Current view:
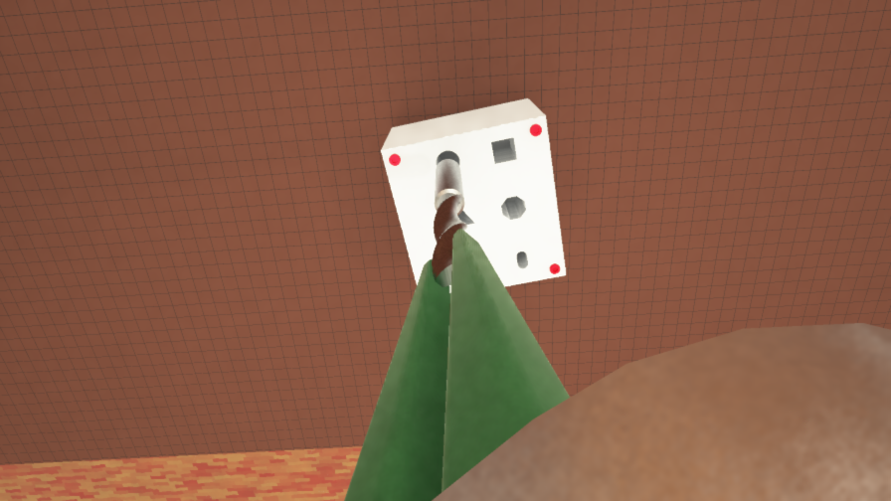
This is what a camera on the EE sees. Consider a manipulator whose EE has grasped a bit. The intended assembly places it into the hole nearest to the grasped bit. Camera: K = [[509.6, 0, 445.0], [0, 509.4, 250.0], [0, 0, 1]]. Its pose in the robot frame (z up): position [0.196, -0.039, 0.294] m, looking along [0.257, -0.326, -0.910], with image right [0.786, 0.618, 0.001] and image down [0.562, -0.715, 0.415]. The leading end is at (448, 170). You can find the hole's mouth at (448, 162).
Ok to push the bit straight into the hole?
Yes. It's lined up and straight, so slide it straight in.
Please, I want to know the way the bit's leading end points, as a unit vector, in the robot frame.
[0.00, -0.01, -1.00]
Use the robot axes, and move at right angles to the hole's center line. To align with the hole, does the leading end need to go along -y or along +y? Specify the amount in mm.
0.0 mm
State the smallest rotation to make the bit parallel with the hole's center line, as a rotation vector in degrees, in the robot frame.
[0, 0, 0]
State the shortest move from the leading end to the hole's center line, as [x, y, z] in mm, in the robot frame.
[0.1, 0.0, 0.0]
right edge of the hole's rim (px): (460, 162)
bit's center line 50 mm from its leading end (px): (449, 207)
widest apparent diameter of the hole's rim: 24 px
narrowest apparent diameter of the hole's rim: 23 px
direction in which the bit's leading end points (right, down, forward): [-0.01, -0.41, 0.91]
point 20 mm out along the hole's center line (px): (448, 174)
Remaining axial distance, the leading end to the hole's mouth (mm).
Hard to tell from nearly end-on: roughly 0 to 21 mm. A side view would help.
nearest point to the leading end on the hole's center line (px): (448, 170)
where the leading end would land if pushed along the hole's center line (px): (447, 162)
